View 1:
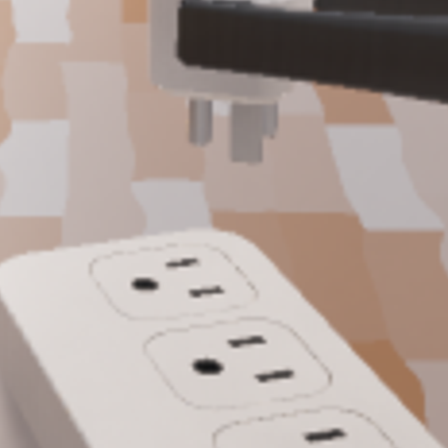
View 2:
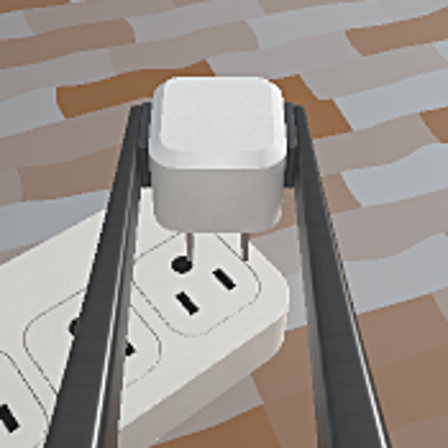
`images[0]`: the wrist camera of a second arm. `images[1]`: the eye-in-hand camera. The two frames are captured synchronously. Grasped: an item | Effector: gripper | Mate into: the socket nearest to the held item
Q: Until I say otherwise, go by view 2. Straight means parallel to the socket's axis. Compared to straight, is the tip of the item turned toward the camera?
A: Yes

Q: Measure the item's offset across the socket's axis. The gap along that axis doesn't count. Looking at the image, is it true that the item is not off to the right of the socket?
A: No

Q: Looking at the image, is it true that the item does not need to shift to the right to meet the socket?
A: Yes

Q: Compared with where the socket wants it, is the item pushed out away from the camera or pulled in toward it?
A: Pulled in

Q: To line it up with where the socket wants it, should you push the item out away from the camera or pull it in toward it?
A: Push out

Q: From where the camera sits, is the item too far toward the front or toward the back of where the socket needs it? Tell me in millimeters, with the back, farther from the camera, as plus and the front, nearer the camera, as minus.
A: -8.8 mm

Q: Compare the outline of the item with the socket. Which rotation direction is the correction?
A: Counterclockwise

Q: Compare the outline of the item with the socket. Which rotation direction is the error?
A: Clockwise

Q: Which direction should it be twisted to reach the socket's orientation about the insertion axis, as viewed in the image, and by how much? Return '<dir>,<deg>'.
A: counterclockwise,38
